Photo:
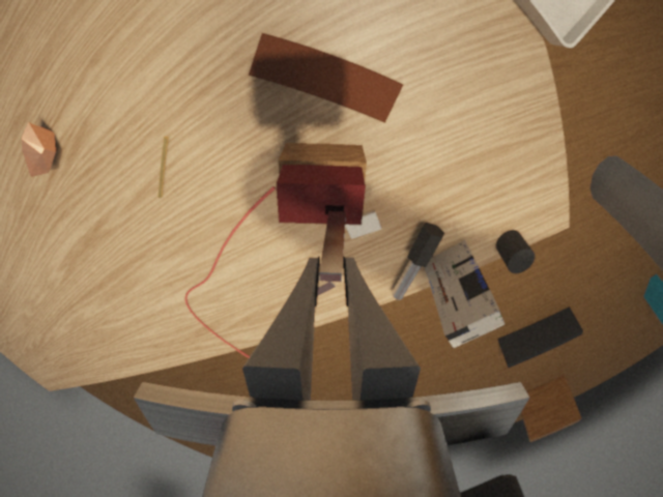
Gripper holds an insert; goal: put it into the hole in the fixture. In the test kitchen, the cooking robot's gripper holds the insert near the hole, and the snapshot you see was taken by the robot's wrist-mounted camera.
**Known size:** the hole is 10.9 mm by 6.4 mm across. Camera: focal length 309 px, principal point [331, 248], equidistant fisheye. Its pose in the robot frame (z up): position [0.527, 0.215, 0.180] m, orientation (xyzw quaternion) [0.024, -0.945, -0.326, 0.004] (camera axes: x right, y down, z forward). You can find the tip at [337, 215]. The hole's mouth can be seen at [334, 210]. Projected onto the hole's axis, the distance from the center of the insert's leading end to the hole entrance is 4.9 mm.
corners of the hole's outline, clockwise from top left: [325, 205], [344, 205], [344, 215], [325, 214]
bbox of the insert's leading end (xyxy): [329, 211, 345, 218]
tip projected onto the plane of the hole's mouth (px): [337, 210]

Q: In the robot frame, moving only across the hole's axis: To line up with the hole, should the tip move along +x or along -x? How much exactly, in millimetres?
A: 1.4 mm +x

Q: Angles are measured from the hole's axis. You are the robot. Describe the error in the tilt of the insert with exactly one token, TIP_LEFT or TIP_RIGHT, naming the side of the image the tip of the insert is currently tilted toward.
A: TIP_RIGHT

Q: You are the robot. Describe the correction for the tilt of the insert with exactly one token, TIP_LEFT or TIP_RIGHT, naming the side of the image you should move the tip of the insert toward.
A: TIP_LEFT

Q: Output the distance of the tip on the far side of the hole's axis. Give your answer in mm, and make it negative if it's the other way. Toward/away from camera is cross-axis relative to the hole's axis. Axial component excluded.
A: 0.1

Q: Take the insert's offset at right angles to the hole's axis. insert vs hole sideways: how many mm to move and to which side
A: 1.4 mm, left

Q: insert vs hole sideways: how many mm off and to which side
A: 1.4 mm, right

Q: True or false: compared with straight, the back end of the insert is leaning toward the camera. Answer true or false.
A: true

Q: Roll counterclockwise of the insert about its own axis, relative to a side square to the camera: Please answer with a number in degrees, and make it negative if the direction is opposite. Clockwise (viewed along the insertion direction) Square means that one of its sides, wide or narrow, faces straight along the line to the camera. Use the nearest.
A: 4.9

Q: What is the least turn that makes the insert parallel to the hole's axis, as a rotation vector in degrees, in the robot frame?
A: [-2, -4, 0]
